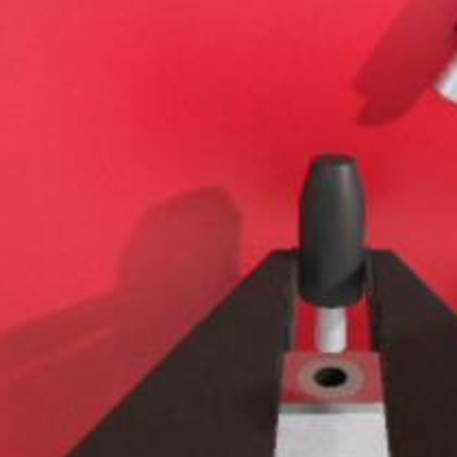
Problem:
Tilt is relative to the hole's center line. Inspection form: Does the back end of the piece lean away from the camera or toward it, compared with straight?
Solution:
The back end leans 3° away from the camera.
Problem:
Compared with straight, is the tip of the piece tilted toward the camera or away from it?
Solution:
The tip is tilted 3° toward the camera.
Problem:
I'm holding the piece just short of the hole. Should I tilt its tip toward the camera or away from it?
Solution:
Away from the camera.
